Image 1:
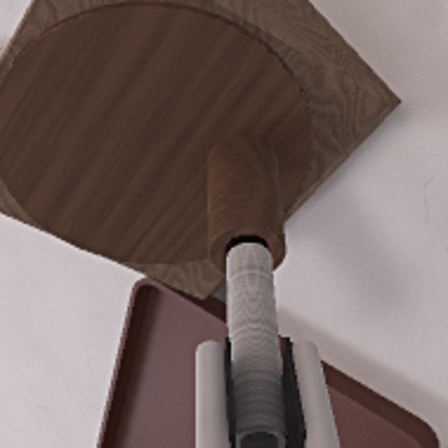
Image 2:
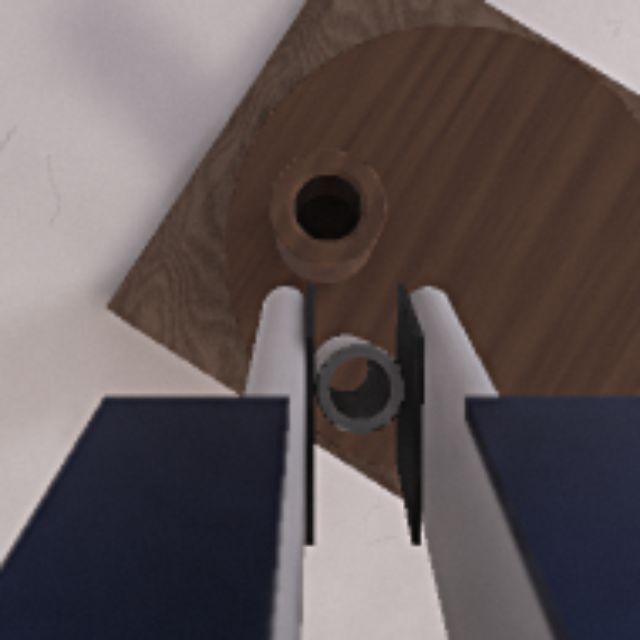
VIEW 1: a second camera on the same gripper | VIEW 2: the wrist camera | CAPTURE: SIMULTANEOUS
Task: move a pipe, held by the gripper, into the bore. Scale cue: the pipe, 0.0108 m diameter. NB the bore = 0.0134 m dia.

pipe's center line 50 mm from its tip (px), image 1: [259, 437]
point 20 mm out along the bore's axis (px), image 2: [329, 190]
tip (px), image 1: [249, 259]
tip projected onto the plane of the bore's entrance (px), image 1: [243, 170]
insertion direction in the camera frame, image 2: [0.00, 0.12, 0.99]
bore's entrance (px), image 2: [328, 207]
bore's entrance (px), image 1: [247, 253]
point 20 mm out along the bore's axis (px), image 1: [250, 304]
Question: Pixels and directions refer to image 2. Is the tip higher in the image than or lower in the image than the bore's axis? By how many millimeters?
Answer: lower, 31.7 mm
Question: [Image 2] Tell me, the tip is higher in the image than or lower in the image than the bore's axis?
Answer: lower
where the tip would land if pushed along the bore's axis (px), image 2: [340, 369]
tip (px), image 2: [345, 368]
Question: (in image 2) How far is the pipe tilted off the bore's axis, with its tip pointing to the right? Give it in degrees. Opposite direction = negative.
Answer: 0
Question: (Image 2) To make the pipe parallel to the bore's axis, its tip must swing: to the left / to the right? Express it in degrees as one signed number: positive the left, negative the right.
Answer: 0
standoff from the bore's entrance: 33.9 mm
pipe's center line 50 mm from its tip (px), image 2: [359, 387]
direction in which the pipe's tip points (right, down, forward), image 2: [-0.01, 0.07, 1.00]
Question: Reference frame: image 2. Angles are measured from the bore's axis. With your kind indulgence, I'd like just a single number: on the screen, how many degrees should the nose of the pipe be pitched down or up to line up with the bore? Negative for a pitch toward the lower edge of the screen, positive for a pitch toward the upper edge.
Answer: -3°
